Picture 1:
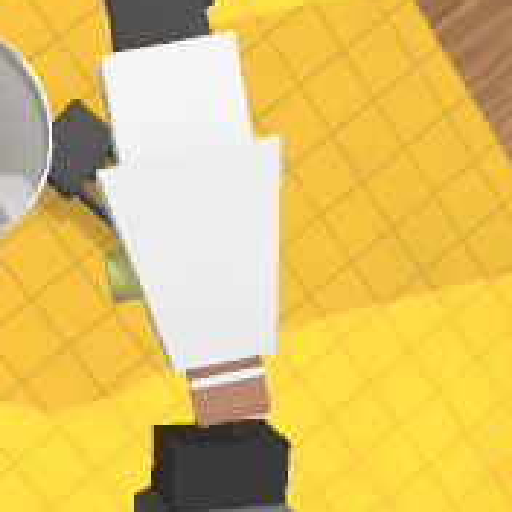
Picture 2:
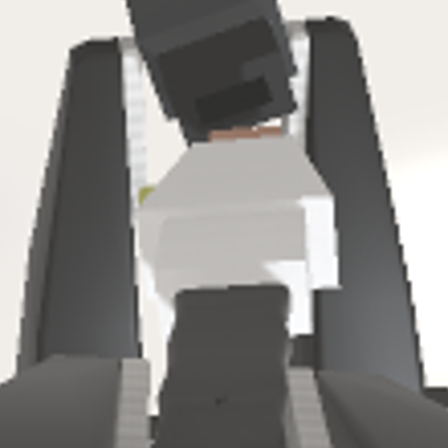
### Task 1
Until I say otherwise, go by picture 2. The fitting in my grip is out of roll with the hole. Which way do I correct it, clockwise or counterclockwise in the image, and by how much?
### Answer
Counterclockwise, by 11°.
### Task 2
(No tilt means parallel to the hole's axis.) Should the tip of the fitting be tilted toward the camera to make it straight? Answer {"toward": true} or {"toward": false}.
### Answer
{"toward": true}
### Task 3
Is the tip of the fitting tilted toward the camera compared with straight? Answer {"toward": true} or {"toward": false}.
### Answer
{"toward": false}
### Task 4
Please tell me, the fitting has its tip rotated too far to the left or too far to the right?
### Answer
Too far to the right.
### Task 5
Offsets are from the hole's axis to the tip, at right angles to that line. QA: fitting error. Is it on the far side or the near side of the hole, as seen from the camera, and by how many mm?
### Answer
Far side, 3.3 mm
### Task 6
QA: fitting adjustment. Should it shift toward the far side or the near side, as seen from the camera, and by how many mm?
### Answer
Near side, 3.3 mm
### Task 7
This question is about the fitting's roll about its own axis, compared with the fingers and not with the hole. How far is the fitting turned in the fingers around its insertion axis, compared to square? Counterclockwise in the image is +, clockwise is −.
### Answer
10°
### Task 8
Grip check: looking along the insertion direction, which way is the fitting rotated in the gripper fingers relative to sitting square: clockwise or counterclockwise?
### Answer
Counterclockwise
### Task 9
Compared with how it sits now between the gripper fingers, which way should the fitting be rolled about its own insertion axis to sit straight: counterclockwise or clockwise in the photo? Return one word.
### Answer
clockwise
